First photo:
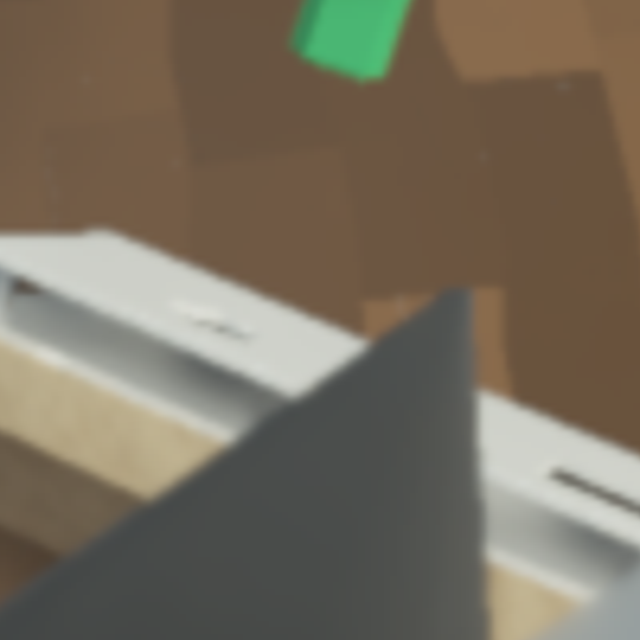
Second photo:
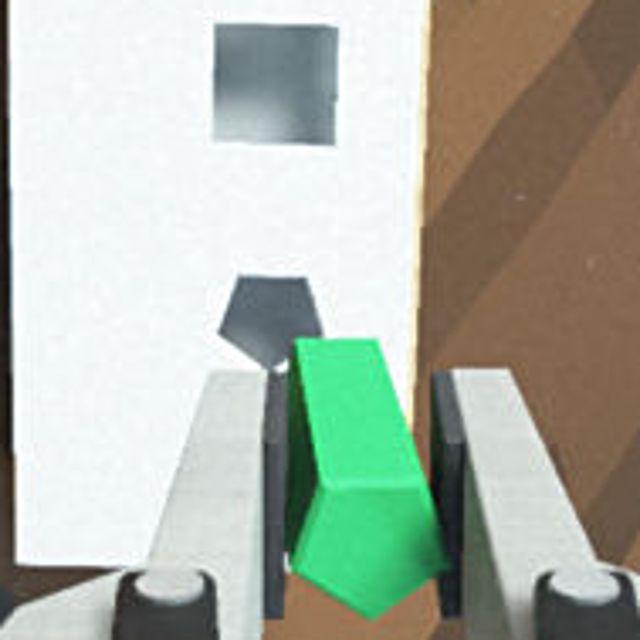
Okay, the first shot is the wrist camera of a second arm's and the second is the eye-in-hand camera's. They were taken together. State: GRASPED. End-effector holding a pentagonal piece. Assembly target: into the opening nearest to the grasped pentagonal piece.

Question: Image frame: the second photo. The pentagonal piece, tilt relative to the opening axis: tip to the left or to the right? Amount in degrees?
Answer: left, 4°
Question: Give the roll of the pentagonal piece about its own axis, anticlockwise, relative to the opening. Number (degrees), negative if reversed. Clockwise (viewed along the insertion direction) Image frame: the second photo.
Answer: 2
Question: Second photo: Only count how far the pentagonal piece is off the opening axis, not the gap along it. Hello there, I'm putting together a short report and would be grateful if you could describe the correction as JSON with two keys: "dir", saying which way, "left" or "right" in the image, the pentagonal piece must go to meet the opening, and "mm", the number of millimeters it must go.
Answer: {"dir": "left", "mm": 8.5}
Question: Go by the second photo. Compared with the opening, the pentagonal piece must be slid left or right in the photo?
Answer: Left
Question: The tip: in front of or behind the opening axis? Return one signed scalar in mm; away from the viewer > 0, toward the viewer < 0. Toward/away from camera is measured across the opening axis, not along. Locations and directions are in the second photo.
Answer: -6.6
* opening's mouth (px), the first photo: [217, 321]
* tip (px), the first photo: [334, 65]
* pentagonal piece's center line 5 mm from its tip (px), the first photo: [345, 33]
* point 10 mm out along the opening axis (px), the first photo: [238, 261]
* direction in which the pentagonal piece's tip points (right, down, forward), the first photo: [-0.32, 0.92, 0.21]
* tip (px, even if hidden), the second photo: [336, 389]
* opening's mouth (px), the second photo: [269, 323]
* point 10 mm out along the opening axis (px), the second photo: [267, 346]
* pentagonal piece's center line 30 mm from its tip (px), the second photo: [362, 501]
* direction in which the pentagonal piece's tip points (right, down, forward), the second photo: [-0.07, -0.24, 0.97]
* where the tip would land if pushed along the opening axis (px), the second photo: [333, 278]
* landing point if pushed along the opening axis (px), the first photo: [234, 341]
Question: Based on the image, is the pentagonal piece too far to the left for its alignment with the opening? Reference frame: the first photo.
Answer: No
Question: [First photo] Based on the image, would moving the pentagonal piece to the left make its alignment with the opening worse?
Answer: No
